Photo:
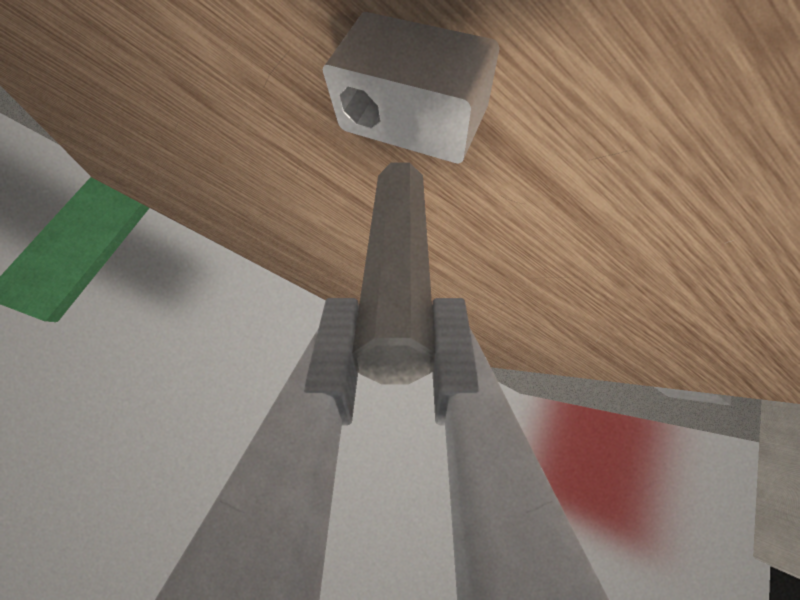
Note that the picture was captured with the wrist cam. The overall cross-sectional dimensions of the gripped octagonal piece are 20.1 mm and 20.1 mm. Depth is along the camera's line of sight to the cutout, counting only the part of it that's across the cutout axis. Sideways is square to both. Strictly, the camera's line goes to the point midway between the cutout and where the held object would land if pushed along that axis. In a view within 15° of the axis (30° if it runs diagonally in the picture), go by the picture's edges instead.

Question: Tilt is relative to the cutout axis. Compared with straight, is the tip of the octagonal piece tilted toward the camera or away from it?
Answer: The tip is tilted 33° away from the camera.
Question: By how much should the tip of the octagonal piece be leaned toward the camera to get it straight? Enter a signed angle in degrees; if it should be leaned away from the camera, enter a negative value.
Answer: 33°
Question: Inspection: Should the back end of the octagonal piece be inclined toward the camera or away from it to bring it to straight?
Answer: The back end should be inclined 33° away from the camera.
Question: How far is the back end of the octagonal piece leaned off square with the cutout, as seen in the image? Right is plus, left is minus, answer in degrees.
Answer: 7°
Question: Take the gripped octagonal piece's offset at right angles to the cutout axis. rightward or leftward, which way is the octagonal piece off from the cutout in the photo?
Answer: rightward
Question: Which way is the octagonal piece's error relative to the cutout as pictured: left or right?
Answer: Right
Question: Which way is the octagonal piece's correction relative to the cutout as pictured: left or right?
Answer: Left
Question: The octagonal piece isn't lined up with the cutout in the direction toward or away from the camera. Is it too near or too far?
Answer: Too near
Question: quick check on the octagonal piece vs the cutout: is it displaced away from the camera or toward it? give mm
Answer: toward the camera, 19 mm
